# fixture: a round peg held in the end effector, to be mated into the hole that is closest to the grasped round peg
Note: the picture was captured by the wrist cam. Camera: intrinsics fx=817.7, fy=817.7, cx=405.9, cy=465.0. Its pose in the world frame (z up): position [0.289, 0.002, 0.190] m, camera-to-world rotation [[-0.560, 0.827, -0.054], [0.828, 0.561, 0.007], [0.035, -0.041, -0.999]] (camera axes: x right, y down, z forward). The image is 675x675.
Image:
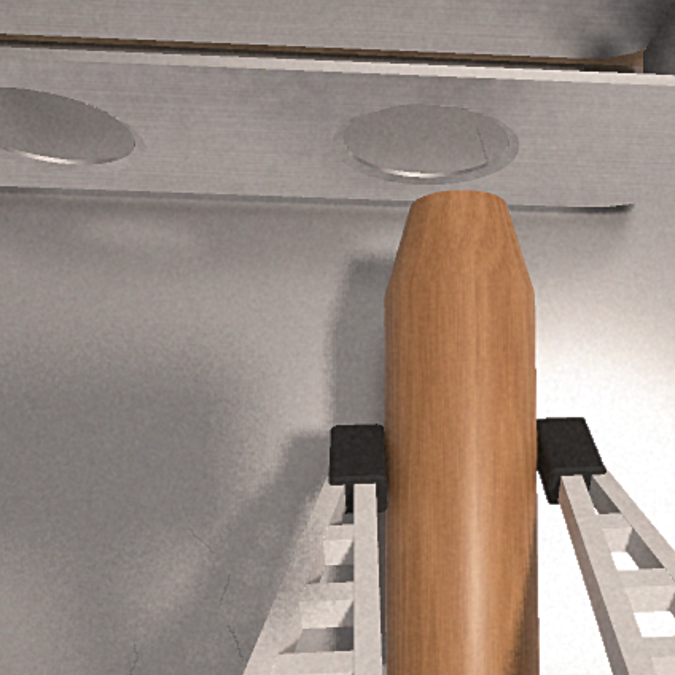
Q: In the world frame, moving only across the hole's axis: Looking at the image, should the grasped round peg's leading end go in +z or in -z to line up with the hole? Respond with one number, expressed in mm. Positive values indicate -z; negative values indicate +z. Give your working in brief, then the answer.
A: Move right ≈ -6.4 mm, along [-0.54, 0.84, 0.07]
Move away from the camera ≈ 11.8 mm, along [-0.04, 0.06, -1.00]
z: -6.4 × 0.07 + 11.8 × -1.0 = -12.2 mm
Answer: 12.2

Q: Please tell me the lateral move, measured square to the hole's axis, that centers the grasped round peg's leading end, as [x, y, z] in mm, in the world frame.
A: [3.0, -4.7, -12.2]

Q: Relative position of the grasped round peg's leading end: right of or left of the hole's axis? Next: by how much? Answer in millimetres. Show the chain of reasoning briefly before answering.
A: Tip at (458, 208), hole at (425, 149)
Gap along the axis ≈ 15.9 mm
Pushed straight in, it lands at (460, 121)
Its miss has a component of 34.0 px right
Scale that way ≈ 5.33 px/mm
Offset = 34.0 / 5.33 = 6.4 mm
Answer: Right, 6.4 mm

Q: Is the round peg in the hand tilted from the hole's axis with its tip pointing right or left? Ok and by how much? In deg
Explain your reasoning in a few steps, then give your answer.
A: Tip at (458, 208)
50 mm back along its center line: (460, 486)
If it were straight, that would be at (452, 486)
The difference has a component of 8.4 px right
At about 5.66 px/mm, that's 8.4 / 5.66 = 1.5 mm
Its back end leans asin(1.5 / 50) = 2° that way, so its tip points left
Answer: Left, 2 deg

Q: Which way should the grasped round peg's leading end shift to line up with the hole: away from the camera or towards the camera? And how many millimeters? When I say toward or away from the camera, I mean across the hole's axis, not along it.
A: Away, 11.8 mm

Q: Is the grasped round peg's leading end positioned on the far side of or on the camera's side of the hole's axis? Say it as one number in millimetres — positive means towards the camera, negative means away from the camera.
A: 11.8

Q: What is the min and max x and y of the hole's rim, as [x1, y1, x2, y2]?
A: [342, 109, 508, 181]

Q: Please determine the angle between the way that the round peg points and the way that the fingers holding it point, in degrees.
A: 51 deg

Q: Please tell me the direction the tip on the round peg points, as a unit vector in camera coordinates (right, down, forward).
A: [-0.01, -1.00, 0.04]
